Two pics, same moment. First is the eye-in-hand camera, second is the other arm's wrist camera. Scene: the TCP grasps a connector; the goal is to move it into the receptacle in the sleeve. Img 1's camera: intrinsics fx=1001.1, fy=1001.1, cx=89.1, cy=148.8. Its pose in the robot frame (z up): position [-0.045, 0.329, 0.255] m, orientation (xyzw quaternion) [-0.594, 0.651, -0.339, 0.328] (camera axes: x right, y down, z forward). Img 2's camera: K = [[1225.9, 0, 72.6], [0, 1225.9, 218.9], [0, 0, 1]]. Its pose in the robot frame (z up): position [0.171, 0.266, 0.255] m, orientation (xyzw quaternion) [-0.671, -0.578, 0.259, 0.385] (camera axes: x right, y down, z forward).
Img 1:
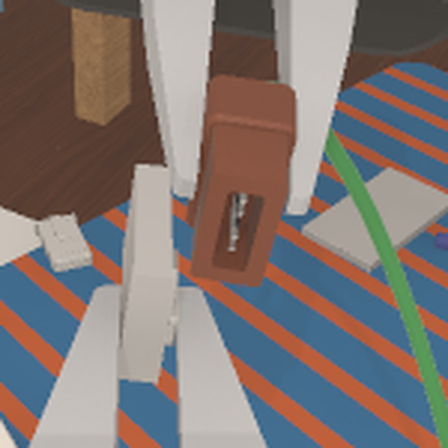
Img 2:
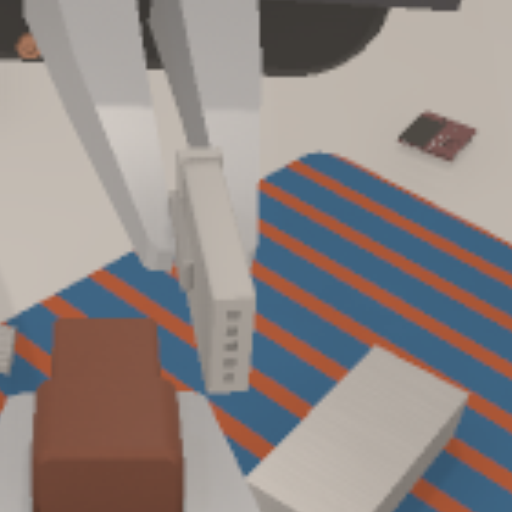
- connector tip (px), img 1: (146, 208)
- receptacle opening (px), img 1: (237, 232)
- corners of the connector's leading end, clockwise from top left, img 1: (136, 162), (170, 166), (155, 253), (122, 249)
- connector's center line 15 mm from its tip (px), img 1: (145, 270)
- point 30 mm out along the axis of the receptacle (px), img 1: (231, 392)
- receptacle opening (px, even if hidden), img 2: (106, 397)
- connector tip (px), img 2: (230, 347)
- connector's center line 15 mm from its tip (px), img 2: (211, 261)
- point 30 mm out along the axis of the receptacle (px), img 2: (104, 258)
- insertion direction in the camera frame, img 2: [-0.01, 0.50, -0.87]
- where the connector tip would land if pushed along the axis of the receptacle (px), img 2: (233, 363)
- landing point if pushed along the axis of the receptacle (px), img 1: (148, 195)
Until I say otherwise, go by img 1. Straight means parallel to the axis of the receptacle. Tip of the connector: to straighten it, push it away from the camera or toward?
Toward
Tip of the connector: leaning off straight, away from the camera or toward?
Away
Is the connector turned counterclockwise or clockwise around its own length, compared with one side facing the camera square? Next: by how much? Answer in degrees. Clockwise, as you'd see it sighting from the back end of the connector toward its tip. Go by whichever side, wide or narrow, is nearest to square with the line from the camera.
7° clockwise
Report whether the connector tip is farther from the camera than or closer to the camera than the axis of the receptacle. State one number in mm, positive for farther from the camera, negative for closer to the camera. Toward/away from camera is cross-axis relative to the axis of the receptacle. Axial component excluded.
-5.8
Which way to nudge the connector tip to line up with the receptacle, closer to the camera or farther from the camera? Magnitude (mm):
5.8 mm farther
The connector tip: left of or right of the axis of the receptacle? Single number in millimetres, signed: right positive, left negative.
-13.8
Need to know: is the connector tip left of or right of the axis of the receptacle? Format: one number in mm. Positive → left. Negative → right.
13.8
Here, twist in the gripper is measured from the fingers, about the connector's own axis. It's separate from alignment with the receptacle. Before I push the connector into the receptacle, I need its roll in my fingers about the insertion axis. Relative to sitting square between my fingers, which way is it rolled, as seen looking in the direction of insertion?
Clockwise
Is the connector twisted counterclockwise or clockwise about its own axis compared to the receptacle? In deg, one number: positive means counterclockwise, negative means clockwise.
0
